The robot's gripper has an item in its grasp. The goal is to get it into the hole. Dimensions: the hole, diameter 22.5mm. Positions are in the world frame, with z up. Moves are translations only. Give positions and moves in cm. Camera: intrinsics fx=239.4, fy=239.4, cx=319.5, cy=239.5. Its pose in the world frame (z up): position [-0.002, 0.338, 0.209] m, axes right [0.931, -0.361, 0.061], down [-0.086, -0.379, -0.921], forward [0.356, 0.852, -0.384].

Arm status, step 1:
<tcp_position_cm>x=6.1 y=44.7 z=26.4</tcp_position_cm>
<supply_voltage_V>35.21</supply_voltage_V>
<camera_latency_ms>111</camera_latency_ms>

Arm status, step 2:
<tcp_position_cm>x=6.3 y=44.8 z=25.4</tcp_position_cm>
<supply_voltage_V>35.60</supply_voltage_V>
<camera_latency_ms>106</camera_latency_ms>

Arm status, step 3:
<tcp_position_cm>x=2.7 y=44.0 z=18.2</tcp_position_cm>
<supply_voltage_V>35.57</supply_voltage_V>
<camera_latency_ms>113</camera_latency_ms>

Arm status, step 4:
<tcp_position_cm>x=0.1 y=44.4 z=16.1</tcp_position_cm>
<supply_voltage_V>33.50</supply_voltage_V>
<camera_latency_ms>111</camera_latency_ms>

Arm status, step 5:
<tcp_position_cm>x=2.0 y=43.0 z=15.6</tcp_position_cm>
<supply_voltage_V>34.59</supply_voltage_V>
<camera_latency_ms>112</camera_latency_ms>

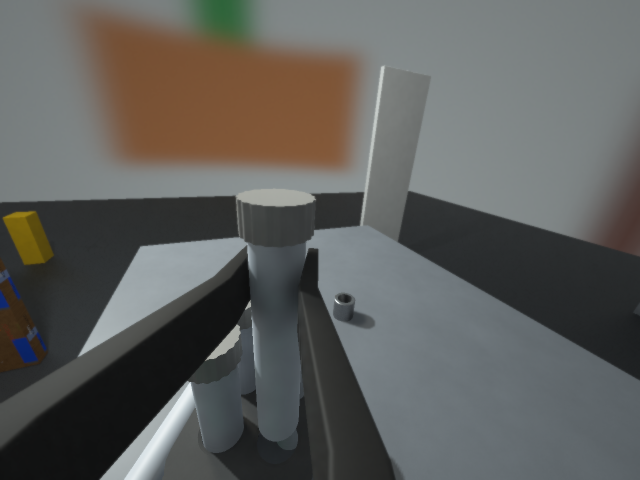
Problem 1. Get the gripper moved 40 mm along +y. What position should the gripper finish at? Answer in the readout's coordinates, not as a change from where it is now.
x=2.0 y=47.0 z=15.6

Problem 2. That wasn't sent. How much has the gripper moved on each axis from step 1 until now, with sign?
x=-4.1 y=-1.7 z=-10.8

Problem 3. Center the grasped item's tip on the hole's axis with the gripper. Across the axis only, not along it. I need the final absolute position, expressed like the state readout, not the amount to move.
x=1.9 y=42.8 z=15.6
